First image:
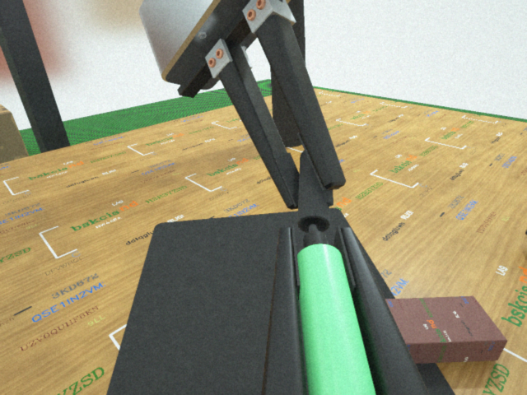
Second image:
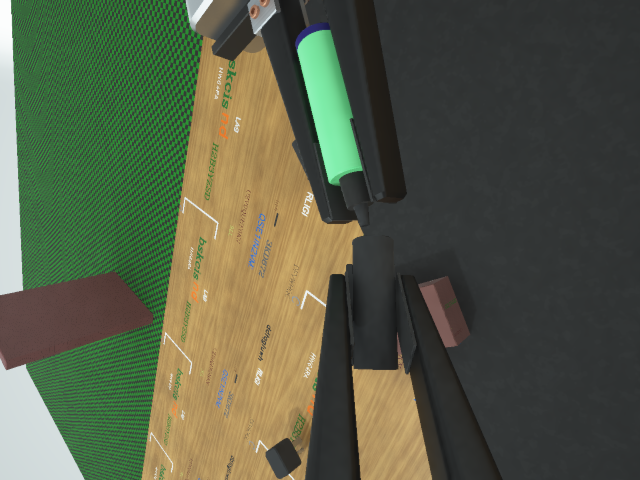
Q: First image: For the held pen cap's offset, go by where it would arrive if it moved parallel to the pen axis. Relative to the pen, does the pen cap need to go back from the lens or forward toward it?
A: Forward toward the lens, 4.2 mm.
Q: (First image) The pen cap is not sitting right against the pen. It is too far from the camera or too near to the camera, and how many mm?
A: Too far from the camera, by 4.2 mm.
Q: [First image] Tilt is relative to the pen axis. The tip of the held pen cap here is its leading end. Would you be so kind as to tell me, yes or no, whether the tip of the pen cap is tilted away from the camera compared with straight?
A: Yes
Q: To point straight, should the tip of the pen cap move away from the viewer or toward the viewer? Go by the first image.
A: toward
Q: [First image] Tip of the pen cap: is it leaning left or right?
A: Left.
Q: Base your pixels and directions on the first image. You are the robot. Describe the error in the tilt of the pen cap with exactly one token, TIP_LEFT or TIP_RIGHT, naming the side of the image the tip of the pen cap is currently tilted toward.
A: TIP_LEFT
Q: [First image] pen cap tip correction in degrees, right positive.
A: 8
